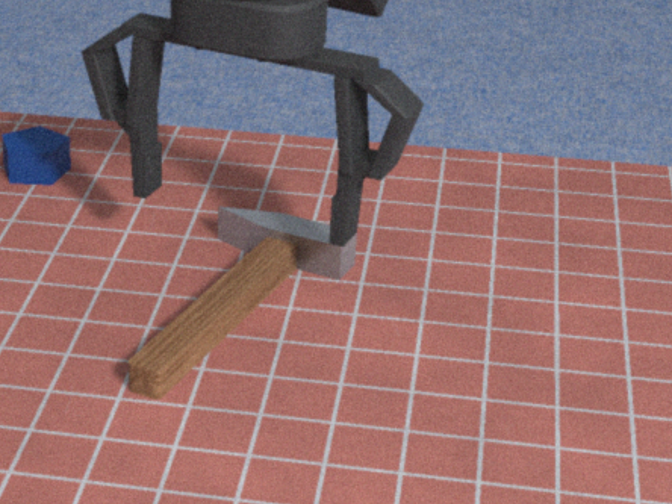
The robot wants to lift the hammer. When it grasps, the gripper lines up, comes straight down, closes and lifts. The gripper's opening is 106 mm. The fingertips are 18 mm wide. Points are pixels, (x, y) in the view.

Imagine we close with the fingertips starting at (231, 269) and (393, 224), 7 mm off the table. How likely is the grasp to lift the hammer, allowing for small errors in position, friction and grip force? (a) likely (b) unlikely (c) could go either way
c
